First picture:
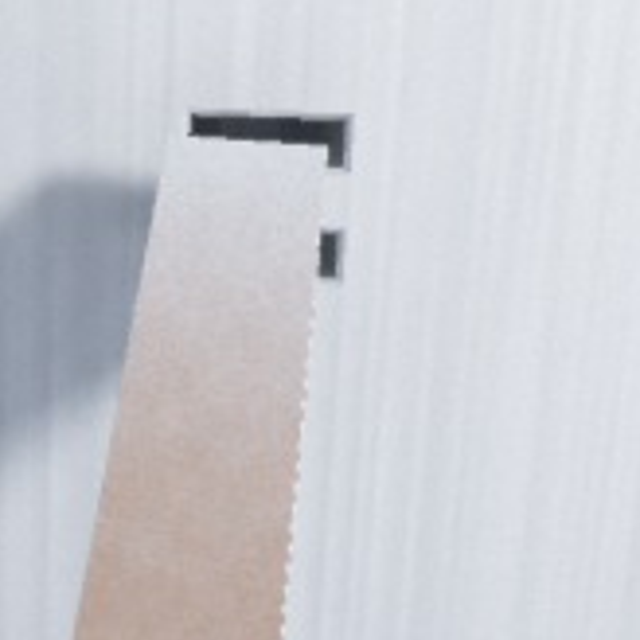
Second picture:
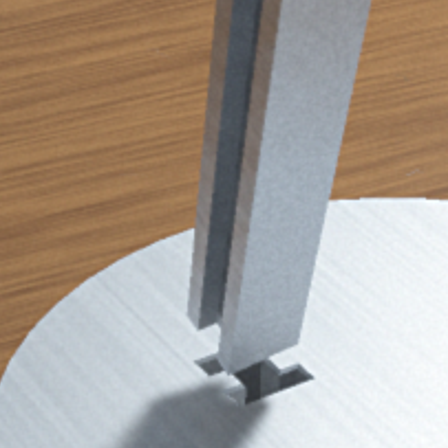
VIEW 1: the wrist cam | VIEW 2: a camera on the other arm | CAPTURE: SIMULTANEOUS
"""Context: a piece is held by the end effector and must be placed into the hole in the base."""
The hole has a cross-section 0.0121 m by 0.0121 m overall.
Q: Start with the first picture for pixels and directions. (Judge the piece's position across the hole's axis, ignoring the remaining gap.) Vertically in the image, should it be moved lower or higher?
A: Lower
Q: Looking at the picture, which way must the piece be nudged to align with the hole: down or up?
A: Down
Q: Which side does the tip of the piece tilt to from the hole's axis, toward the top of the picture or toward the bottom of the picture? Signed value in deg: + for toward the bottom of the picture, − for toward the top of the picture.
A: -18
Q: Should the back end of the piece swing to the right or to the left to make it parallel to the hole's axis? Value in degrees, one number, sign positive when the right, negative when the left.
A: +6
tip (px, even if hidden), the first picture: [244, 208]
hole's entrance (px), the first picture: [263, 199]
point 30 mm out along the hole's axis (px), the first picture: [287, 291]
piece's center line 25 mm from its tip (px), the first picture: [218, 397]
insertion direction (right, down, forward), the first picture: [-0.02, -0.47, 0.88]
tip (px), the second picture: [241, 333]
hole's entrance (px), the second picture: [253, 369]
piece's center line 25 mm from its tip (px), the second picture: [261, 206]
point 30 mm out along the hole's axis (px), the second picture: [258, 174]
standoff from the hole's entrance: 6.5 mm
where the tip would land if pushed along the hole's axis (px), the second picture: [241, 371]
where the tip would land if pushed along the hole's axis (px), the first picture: [241, 190]
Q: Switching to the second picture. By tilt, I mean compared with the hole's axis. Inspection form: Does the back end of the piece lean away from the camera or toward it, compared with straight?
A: The back end leans 18° toward the camera.
